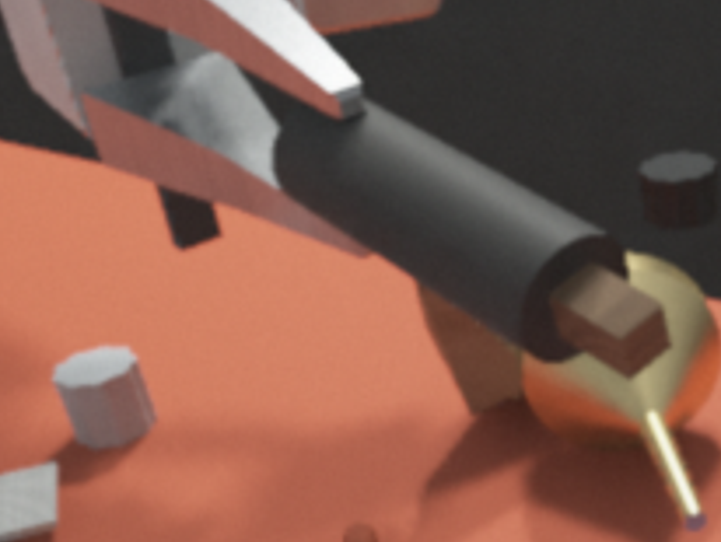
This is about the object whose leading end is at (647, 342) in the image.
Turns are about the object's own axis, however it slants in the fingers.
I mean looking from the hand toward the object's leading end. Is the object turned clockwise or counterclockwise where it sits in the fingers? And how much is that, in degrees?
Clockwise, 11.8 degrees
